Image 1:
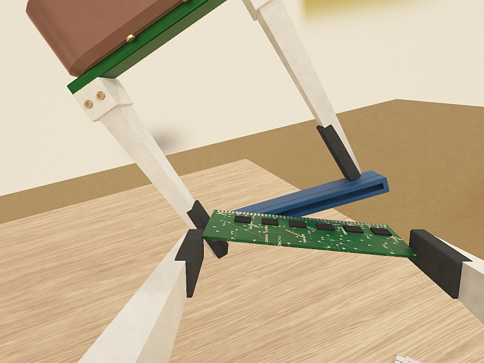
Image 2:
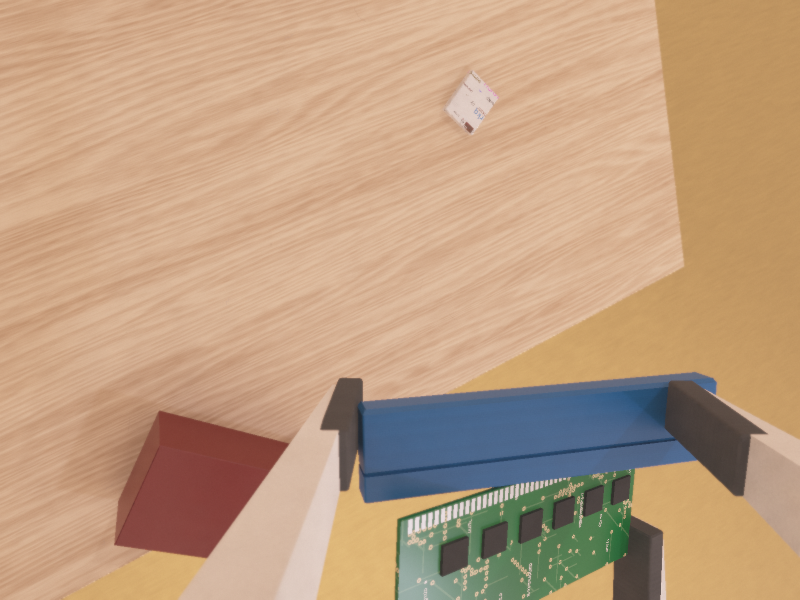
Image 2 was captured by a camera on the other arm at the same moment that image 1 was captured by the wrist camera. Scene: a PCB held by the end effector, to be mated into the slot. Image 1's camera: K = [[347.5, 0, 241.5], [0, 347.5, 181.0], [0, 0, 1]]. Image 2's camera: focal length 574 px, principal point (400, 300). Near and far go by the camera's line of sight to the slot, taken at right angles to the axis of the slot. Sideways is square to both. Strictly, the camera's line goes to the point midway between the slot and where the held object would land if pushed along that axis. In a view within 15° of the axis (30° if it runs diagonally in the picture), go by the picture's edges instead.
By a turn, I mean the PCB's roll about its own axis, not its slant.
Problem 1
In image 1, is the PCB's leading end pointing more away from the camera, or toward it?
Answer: away

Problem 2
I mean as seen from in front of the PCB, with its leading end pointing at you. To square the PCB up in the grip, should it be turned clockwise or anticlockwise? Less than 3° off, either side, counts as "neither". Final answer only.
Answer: clockwise
